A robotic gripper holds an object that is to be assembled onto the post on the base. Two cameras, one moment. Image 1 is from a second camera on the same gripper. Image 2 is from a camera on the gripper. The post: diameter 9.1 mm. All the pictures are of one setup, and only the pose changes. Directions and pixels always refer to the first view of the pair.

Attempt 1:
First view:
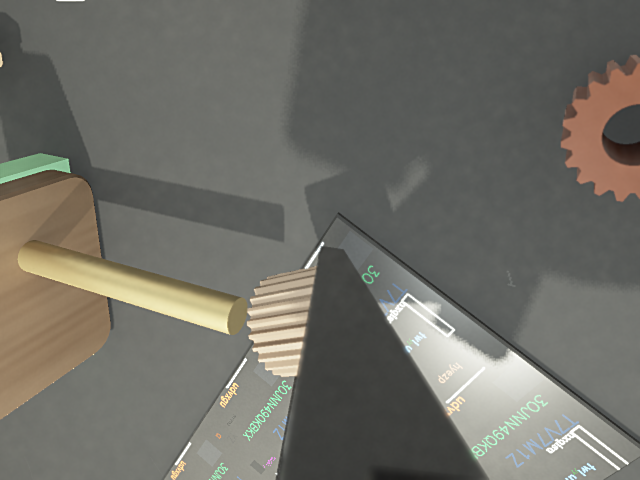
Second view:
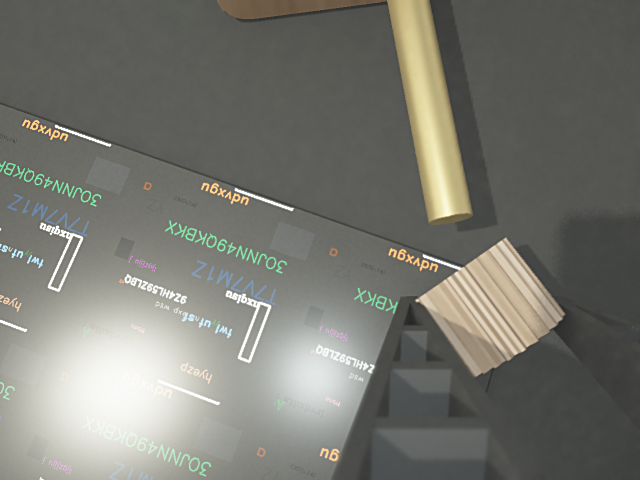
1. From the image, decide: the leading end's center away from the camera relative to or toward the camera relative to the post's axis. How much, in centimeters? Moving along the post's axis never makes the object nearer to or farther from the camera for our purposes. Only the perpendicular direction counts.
Away, 0.1 cm
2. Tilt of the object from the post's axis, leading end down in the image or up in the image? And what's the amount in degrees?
Down, 19 deg
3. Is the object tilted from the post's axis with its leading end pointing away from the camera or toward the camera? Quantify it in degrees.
Away, 18 deg

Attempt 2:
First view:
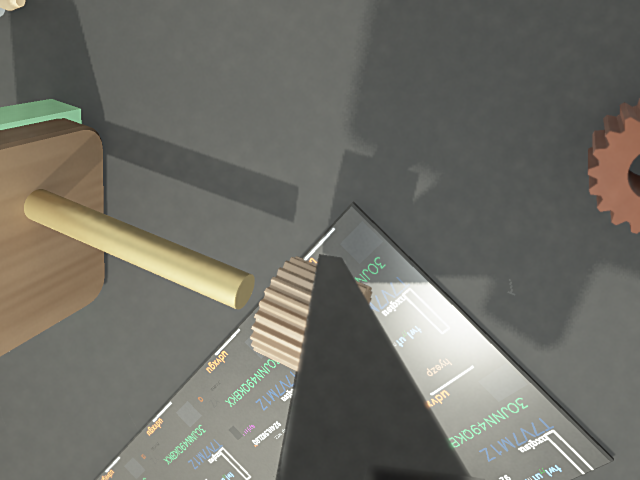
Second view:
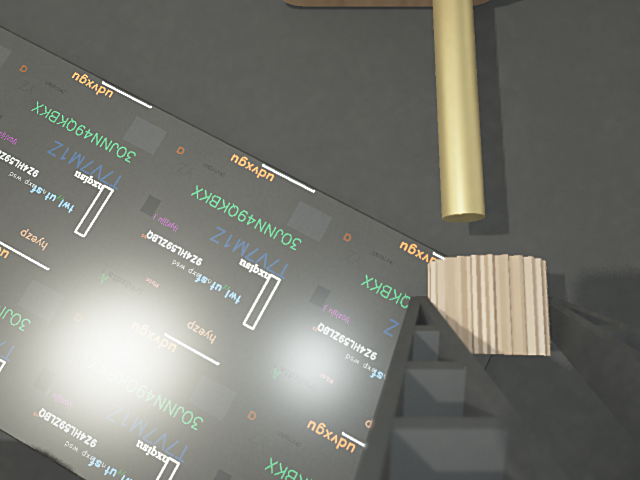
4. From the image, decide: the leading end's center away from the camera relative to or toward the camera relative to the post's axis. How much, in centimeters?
Toward, 0.5 cm
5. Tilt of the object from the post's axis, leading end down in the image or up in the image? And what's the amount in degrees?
Up, 1 deg
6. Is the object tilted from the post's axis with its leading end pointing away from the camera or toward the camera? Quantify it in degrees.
Toward, 1 deg

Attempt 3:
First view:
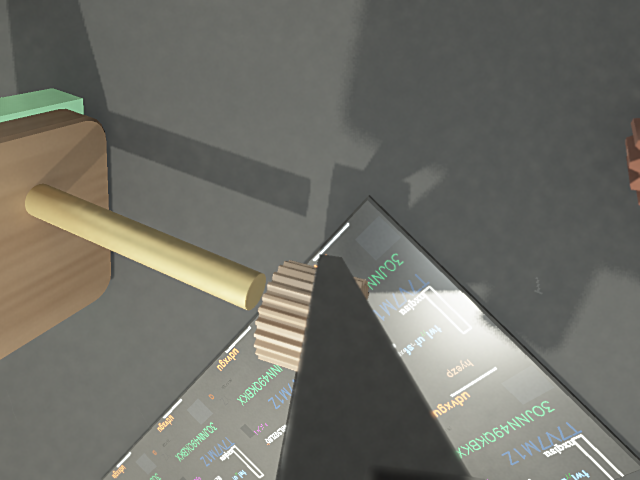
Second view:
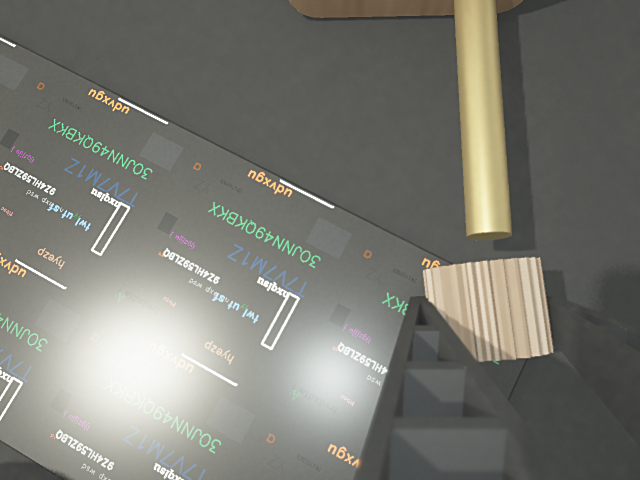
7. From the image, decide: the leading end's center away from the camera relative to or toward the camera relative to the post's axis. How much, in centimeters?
Away, 0.1 cm
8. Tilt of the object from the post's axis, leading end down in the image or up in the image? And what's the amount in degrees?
Down, 7 deg
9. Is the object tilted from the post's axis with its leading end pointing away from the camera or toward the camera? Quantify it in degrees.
0 deg

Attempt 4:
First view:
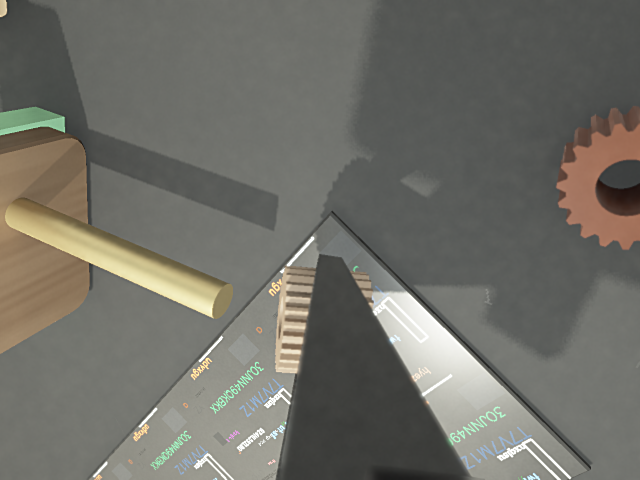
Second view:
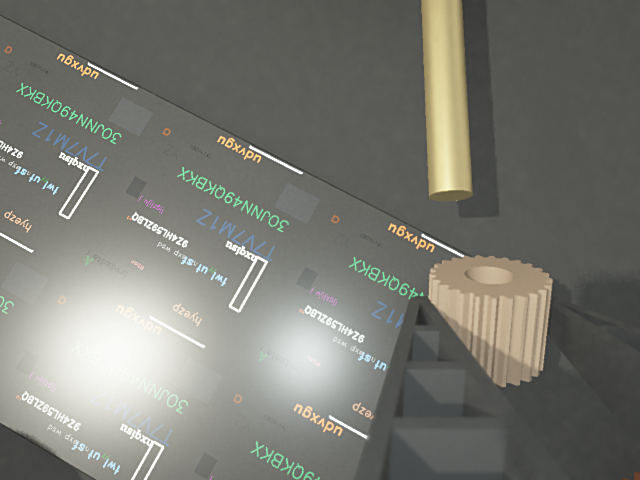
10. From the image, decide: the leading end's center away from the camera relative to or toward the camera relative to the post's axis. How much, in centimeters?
Toward, 0.7 cm
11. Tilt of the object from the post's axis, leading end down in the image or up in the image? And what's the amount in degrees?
Down, 19 deg
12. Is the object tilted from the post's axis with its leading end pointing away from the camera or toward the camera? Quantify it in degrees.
Toward, 22 deg

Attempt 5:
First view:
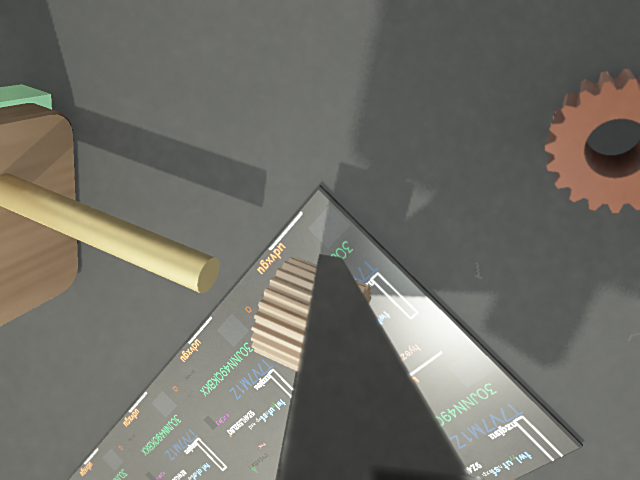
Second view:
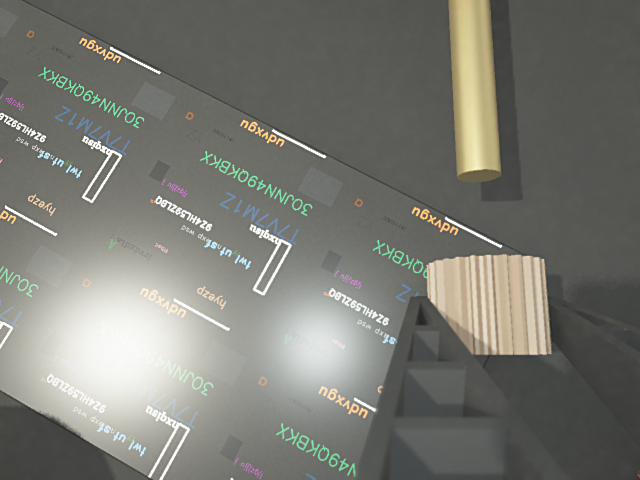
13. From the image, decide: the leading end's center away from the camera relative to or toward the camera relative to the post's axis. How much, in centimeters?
0.0 cm
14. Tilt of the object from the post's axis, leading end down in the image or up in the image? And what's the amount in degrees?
0 deg
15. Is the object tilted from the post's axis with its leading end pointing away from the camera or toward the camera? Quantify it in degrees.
0 deg

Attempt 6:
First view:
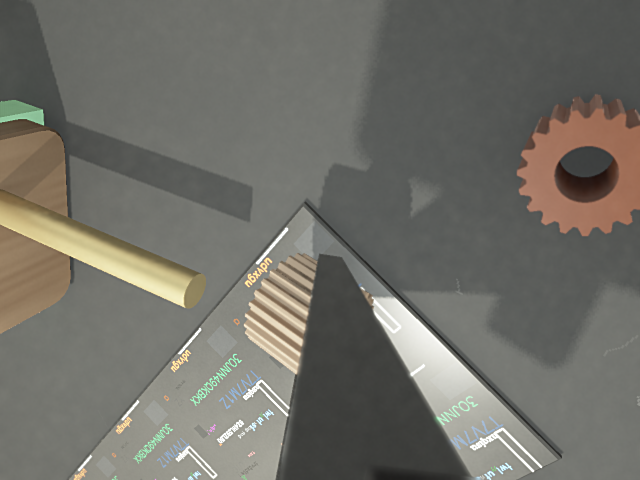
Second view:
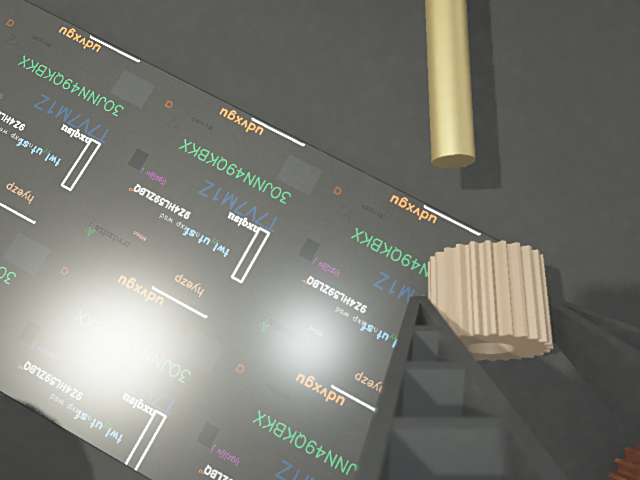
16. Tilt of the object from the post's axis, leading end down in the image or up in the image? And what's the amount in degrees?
Up, 11 deg
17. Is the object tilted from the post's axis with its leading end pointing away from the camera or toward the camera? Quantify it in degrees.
Away, 8 deg
